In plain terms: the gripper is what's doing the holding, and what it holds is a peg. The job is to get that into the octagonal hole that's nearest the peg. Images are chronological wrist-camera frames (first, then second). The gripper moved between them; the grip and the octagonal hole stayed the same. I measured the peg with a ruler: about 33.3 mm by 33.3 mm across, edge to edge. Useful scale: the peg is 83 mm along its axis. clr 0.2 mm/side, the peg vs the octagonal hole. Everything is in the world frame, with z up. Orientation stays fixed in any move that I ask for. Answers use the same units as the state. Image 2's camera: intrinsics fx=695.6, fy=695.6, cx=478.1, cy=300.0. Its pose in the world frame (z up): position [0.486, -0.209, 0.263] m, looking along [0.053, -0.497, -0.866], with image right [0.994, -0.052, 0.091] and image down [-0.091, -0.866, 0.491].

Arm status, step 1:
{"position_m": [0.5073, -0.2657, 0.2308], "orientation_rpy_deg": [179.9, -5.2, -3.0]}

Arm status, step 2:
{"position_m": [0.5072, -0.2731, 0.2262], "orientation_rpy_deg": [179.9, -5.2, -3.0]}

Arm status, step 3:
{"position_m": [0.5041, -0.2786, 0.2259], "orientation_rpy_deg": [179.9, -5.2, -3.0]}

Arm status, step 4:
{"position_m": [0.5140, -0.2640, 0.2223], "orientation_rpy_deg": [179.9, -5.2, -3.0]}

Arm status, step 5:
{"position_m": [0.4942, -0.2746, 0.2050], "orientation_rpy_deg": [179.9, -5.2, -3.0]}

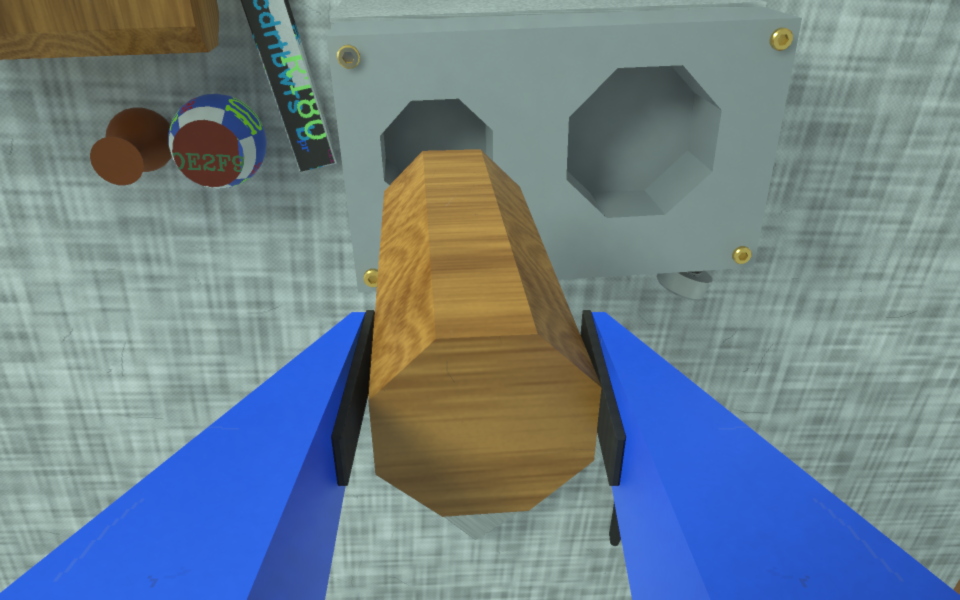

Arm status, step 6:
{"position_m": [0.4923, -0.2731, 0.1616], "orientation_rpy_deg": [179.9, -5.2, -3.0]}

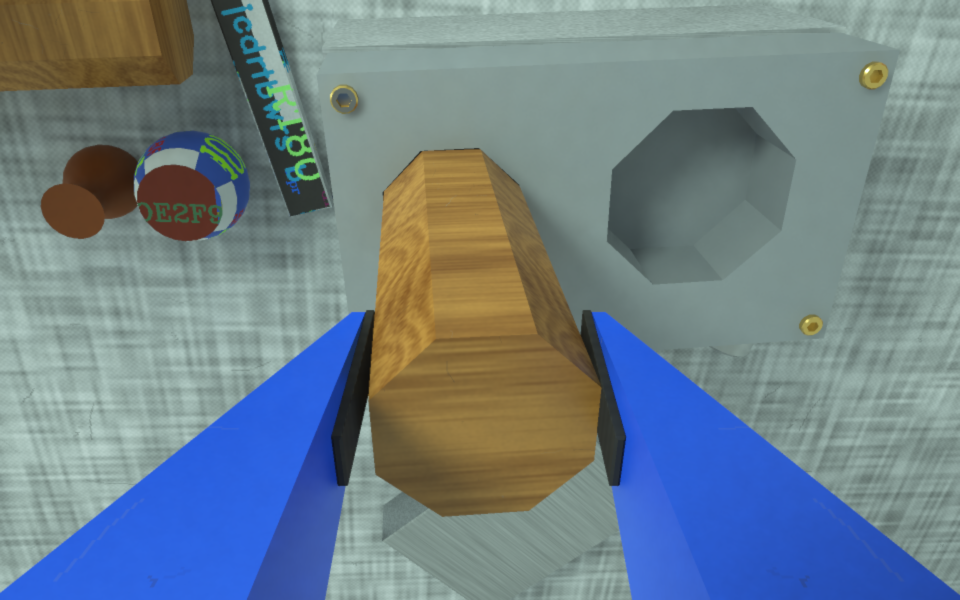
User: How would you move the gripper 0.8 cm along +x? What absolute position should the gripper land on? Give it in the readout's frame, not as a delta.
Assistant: [0.5003, -0.2731, 0.1616]
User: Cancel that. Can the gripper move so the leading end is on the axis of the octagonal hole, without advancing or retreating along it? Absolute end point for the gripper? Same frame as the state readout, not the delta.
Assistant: [0.4922, -0.2732, 0.1616]
